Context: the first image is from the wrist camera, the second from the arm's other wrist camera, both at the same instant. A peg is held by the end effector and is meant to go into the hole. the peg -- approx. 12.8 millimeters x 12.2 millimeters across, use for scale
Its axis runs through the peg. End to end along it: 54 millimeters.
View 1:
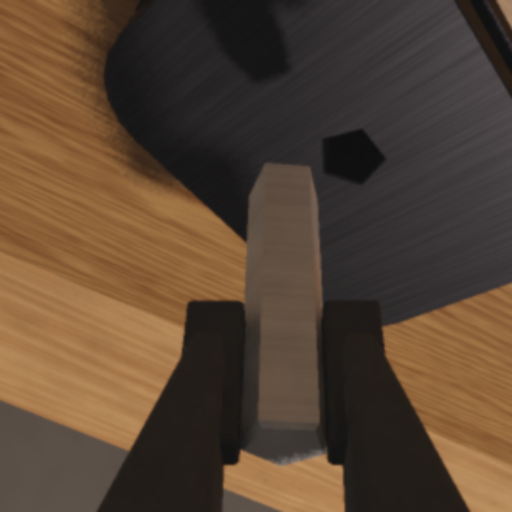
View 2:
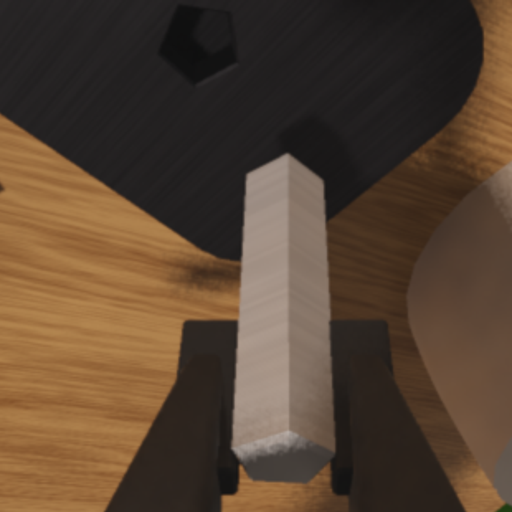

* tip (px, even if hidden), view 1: [284, 186]
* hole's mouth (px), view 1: [350, 157]
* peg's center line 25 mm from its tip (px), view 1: [284, 286]
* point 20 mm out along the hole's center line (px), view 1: [339, 219]
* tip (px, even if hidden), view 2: [283, 185]
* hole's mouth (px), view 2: [200, 45]
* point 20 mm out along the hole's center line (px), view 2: [213, 105]
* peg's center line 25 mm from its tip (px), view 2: [283, 291]
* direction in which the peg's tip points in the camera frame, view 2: [0.00, -0.81, 0.59]
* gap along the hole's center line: 2.6 cm
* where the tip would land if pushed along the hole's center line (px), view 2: [259, 103]
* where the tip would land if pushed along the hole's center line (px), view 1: [307, 104]
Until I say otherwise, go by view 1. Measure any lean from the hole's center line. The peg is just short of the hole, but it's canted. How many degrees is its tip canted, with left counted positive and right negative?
+10°
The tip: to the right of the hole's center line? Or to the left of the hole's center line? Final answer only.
left
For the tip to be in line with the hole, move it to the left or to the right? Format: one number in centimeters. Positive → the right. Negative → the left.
1.2
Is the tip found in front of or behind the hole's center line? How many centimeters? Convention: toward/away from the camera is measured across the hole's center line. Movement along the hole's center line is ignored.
1.0 cm in front
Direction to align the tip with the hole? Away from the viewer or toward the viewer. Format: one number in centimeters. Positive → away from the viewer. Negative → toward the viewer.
1.0
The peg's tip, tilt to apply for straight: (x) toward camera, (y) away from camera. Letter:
x
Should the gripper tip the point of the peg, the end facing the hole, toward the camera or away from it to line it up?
Toward the camera
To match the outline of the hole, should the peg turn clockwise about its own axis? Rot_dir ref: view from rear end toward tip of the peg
no
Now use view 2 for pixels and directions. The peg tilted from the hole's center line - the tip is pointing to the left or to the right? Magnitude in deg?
10 deg right
